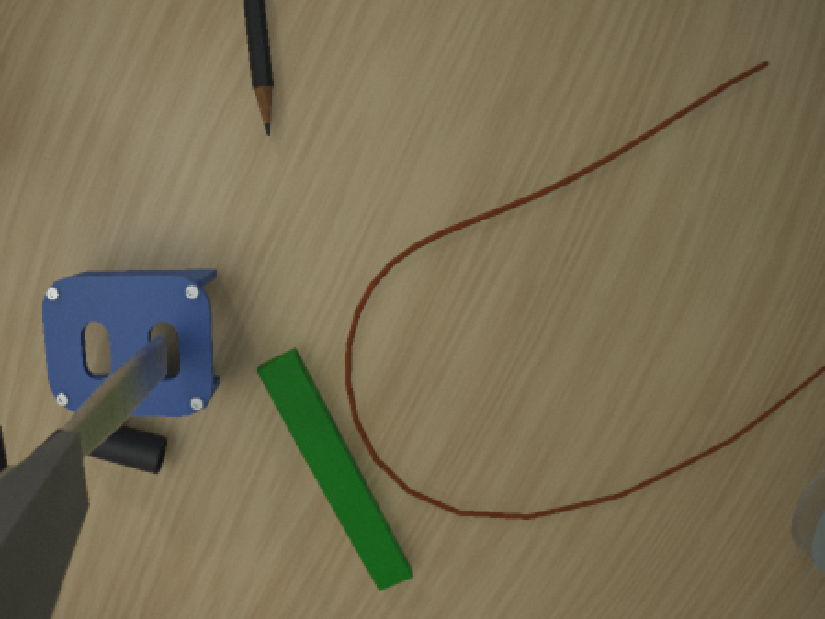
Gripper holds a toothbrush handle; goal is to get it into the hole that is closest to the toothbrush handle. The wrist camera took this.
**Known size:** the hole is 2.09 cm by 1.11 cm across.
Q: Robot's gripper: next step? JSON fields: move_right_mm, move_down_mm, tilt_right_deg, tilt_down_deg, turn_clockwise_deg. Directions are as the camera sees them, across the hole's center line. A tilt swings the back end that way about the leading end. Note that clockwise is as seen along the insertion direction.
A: {"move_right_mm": -1.7, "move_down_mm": 1.3, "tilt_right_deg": 0, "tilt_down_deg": 0, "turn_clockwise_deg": 0}
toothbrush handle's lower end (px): (163, 353)
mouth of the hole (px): (163, 352)
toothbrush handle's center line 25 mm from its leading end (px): (142, 374)
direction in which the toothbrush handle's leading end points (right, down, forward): [0.01, -0.25, 0.97]
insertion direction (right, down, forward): [0.01, -0.25, 0.97]
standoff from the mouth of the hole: 6.7 mm
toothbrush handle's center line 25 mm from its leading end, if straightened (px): (142, 374)
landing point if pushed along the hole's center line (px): (168, 348)
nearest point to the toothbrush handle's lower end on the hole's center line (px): (158, 356)
